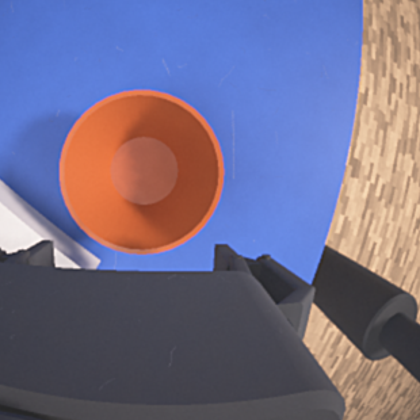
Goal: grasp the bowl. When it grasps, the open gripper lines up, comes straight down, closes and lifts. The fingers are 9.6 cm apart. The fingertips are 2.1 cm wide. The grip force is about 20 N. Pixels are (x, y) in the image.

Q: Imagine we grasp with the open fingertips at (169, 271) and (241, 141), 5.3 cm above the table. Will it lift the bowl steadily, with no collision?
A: No.
